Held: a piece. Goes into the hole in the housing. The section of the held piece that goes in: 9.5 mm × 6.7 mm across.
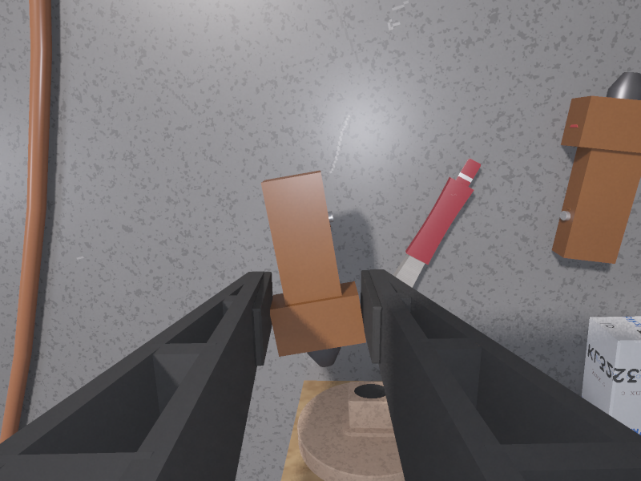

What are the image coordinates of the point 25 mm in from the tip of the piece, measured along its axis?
(310, 278)

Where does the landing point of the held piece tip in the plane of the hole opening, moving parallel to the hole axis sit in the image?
(328, 396)

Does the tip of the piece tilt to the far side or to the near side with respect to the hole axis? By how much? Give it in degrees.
1° to the near side

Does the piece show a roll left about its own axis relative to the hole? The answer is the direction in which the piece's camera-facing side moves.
no

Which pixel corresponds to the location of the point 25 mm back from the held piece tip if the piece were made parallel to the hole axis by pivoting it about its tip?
(322, 278)

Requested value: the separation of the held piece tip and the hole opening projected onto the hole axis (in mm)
10.1

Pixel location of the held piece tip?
(326, 364)

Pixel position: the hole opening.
(371, 391)

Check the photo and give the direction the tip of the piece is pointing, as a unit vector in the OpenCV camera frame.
[0.17, 0.96, 0.22]

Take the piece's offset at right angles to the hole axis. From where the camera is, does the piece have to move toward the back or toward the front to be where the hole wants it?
back

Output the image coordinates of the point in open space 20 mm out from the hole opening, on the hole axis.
(369, 326)

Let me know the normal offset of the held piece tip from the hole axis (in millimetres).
12.4
